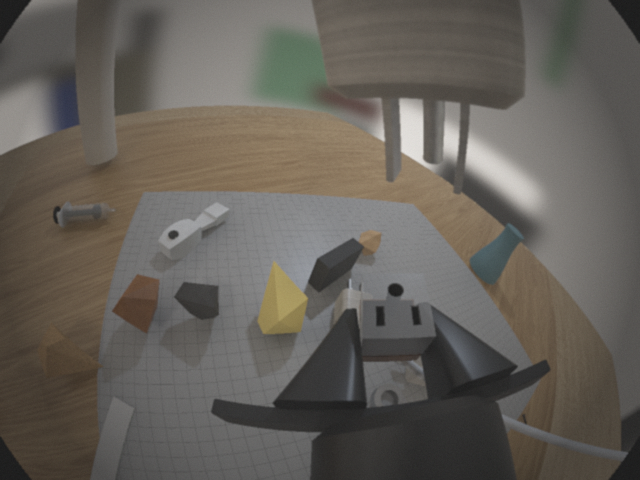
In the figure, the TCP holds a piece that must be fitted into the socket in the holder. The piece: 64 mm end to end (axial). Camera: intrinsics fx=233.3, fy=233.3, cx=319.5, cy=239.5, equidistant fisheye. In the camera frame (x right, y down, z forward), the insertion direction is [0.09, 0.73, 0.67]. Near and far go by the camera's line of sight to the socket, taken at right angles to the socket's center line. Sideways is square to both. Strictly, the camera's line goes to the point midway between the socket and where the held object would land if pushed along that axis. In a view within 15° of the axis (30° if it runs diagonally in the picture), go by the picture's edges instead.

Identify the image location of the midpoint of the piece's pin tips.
x=429, y=171

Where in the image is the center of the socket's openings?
x=397, y=303

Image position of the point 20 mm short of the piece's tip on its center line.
x=429, y=73

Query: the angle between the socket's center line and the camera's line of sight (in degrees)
33

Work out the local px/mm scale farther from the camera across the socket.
2.3

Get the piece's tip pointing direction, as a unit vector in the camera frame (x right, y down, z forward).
[0.17, 0.76, 0.63]

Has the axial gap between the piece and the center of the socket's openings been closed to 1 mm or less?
No

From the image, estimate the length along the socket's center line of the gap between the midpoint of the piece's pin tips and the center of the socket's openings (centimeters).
5.03

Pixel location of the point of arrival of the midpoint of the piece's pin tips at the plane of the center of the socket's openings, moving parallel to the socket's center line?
x=396, y=303

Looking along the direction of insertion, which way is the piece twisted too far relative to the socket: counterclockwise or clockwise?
clockwise

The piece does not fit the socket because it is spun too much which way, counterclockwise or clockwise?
clockwise

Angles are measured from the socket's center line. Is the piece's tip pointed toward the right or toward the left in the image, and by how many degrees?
Toward the right, 5°
